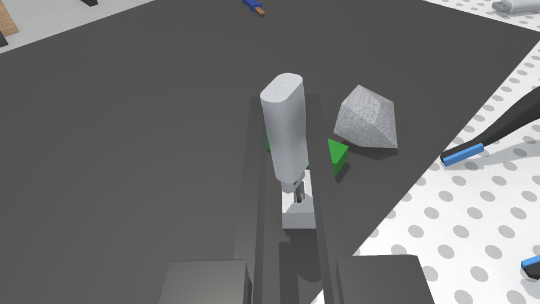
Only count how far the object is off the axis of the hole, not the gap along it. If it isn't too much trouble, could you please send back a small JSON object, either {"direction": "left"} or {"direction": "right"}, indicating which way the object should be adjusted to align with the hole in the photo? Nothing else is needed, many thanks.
{"direction": "right"}

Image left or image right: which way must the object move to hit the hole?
Image right

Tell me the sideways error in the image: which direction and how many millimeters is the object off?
Left, 1.7 mm

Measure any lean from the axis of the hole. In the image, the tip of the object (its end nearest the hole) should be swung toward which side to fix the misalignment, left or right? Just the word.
left

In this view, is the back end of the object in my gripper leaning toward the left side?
Yes

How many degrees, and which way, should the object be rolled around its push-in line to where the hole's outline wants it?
32° counterclockwise.

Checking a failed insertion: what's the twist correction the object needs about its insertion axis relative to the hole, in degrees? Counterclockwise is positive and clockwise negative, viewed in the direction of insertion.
32°

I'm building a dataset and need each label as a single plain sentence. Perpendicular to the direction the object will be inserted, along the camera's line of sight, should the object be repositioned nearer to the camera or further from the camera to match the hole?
It should be repositioned further from the camera.
